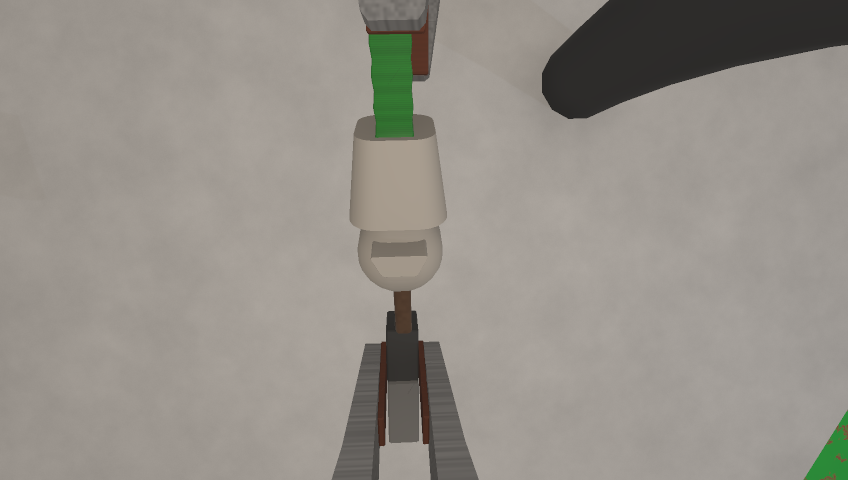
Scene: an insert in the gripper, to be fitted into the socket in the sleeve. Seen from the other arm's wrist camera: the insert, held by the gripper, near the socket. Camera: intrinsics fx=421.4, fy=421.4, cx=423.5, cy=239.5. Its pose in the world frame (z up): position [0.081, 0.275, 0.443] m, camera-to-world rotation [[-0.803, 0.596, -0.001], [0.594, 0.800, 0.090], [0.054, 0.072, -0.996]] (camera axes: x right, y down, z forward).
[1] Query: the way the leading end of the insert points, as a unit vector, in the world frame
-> [0.50, 0.73, -0.48]
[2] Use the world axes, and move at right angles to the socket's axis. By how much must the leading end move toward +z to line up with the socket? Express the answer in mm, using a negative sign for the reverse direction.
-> -10.6
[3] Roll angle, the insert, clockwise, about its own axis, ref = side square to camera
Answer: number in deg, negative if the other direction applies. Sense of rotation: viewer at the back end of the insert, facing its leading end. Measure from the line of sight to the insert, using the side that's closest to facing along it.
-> +1
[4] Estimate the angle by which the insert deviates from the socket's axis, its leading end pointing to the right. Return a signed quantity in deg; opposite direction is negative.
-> +1
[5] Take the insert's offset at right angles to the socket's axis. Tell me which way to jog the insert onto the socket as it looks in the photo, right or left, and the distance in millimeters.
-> Left, 0.7 millimeters
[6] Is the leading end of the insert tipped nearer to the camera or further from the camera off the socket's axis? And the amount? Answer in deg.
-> 18° further
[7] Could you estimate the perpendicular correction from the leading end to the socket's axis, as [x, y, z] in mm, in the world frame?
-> [-0.5, -2.0, -10.6]
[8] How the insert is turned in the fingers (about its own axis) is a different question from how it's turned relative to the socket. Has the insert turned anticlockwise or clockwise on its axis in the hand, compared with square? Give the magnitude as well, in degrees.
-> 5° anticlockwise
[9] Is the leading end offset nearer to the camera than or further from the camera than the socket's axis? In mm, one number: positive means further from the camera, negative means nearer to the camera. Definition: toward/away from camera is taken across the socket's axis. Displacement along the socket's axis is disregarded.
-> -10.7
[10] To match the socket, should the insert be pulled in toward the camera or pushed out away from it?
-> Pushed out
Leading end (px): (403, 322)
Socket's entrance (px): (401, 320)
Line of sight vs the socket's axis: 65°
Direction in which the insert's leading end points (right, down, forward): [0.01, 0.84, 0.54]
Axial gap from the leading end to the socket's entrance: 4.1 mm
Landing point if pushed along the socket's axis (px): (403, 332)
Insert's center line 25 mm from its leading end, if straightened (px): (402, 258)
